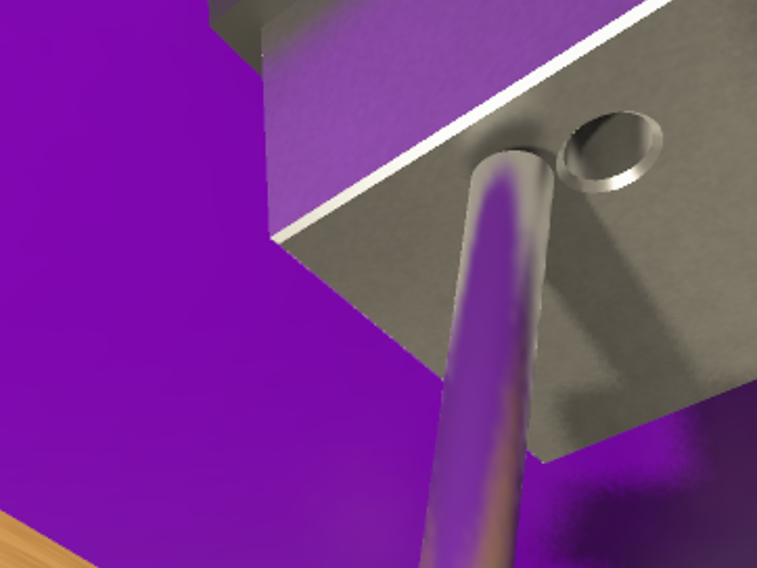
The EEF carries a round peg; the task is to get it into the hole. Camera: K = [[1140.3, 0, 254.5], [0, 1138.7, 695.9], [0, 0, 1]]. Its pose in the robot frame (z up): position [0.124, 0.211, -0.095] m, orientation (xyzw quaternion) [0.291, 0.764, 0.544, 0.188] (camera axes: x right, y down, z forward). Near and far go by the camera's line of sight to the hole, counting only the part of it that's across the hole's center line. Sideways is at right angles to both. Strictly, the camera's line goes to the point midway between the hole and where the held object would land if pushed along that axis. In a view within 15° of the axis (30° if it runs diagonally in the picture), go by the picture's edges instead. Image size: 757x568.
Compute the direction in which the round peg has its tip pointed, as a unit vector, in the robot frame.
[-0.16, 0.12, -0.98]
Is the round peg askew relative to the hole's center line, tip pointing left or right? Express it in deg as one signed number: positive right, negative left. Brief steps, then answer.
Tip at (512, 182)
30 mm back along its center line: (475, 485)
If it were straight, that would be at (552, 487)
The difference has a component of 74.5 px left
At about 13.24 px/mm, that's 74.5 / 13.24 = 5.6 mm
Its back end leans asin(5.6 / 30) = 11° that way, so its tip points right
So: 11
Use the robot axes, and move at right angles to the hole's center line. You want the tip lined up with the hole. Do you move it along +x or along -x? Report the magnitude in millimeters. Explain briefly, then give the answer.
Move right ≈ 8.2 mm, along [-0.94, 0.35, 0.00]
Move farther from the camera ≈ 1.9 mm, along [0.35, 0.94, 0.00]
x: 8.2 × -0.94 + 1.9 × 0.35 = -7.0 mm
So: 7.0 mm -x
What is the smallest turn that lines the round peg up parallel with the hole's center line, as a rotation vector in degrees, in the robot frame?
[-7, -9, 0]
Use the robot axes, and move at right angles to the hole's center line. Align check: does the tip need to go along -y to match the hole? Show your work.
Move right ≈ 8.2 mm, along [-0.94, 0.35, 0.00]
Move farther from the camera ≈ 1.9 mm, along [0.35, 0.94, 0.00]
y: 8.2 × 0.35 + 1.9 × 0.94 = 4.7 mm
So: no
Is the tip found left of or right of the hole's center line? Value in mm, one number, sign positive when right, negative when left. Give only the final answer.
-8.2
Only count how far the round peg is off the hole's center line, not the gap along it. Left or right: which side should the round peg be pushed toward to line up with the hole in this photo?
right
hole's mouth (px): (608, 153)
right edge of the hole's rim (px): (654, 141)
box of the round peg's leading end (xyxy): [471, 150, 554, 212]
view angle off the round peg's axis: 46 deg
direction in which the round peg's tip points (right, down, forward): [0.17, -0.93, 0.32]
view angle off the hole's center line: 48 deg
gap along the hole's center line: 1.9 mm
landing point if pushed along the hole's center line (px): (509, 165)
